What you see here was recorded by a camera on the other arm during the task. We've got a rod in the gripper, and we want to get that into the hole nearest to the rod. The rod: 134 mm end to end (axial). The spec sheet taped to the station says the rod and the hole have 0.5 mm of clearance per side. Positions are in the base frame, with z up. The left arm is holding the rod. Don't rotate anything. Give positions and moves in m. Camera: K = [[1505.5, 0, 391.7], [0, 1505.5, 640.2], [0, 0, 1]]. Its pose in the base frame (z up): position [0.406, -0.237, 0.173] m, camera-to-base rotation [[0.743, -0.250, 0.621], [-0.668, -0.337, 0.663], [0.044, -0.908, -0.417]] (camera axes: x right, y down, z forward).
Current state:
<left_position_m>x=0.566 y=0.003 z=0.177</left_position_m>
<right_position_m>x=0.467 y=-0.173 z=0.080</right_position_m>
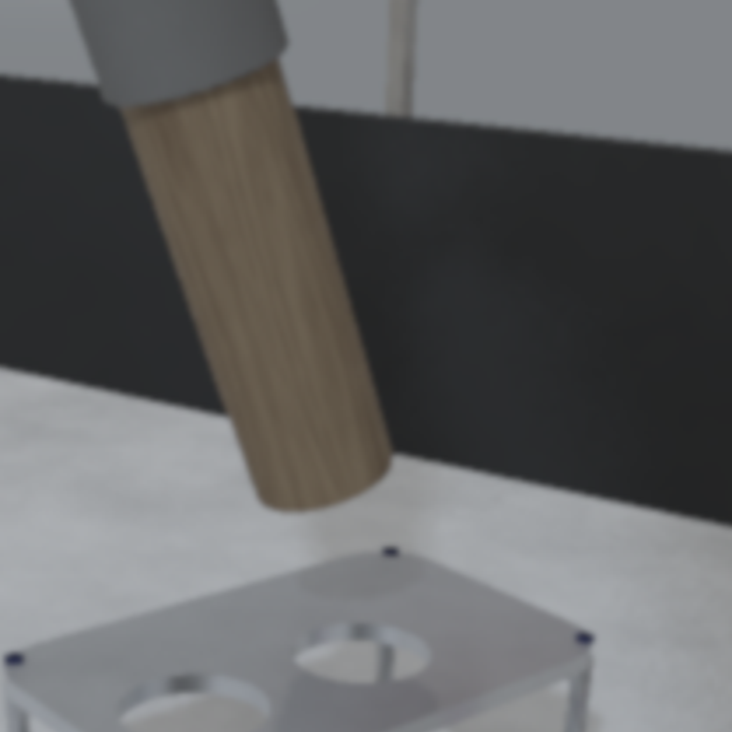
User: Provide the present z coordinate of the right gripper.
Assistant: 0.080

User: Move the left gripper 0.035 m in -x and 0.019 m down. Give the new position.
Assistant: x=0.531 y=0.003 z=0.158
